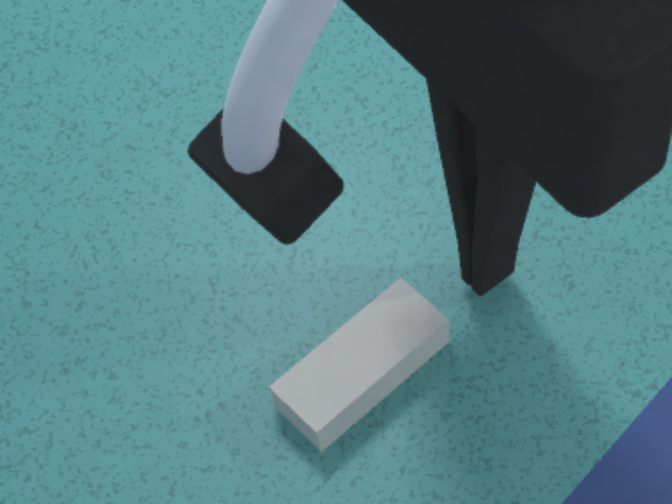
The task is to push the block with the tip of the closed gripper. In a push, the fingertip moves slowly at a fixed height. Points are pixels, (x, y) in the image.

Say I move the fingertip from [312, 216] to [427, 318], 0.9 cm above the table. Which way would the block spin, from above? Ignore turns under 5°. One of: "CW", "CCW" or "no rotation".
CW
